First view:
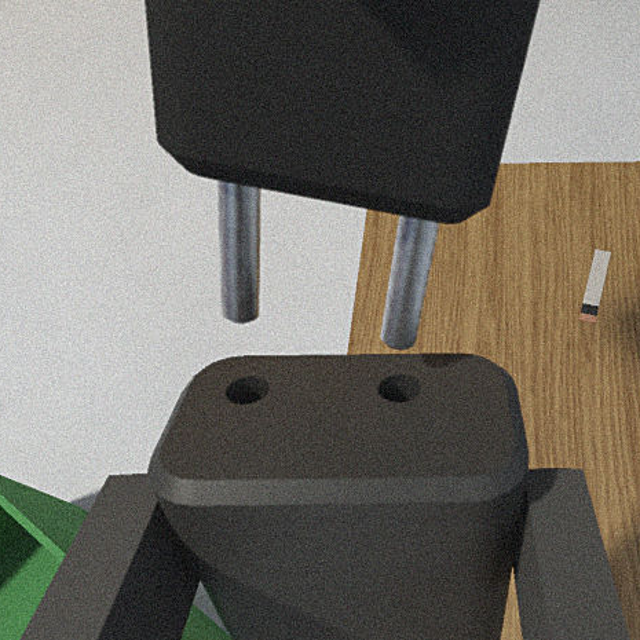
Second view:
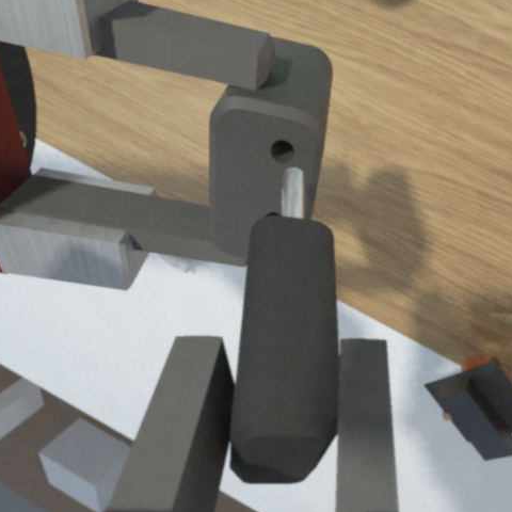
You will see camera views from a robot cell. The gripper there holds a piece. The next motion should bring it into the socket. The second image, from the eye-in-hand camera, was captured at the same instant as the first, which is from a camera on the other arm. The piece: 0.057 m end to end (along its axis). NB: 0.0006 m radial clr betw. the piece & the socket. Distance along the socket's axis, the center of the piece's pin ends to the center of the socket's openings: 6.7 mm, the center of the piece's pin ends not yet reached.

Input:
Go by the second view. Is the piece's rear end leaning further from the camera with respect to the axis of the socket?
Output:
yes
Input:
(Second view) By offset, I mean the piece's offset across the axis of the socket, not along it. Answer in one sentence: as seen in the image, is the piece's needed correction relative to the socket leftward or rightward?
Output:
Its needed correction is leftward.
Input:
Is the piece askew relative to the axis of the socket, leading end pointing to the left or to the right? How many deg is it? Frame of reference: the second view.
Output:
7° left
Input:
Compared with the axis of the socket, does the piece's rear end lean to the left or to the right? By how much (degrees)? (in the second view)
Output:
7° right
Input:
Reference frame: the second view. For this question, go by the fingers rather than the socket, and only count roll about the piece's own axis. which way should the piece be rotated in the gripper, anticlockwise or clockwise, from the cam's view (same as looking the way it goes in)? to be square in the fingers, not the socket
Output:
anticlockwise
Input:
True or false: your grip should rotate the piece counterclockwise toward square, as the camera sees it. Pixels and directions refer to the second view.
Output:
True
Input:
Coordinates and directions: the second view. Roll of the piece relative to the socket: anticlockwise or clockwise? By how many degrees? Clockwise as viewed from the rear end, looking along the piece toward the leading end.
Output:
1° clockwise
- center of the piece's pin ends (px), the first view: (320,330)
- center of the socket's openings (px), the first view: (323,389)
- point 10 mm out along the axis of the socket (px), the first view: (311,321)
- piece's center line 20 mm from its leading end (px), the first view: (335,157)
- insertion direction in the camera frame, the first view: [0.00, 0.73, 0.68]
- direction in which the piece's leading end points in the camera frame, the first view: [-0.19, 0.79, 0.58]
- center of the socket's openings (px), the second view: (278,188)
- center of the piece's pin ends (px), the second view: (288,206)
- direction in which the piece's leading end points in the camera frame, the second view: [-0.06, -0.82, 0.57]
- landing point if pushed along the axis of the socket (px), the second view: (291,191)
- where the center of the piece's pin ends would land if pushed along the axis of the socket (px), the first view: (327,373)
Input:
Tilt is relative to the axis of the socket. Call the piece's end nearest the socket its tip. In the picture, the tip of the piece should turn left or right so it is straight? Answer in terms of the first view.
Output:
right
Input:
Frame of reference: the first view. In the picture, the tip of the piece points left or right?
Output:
left
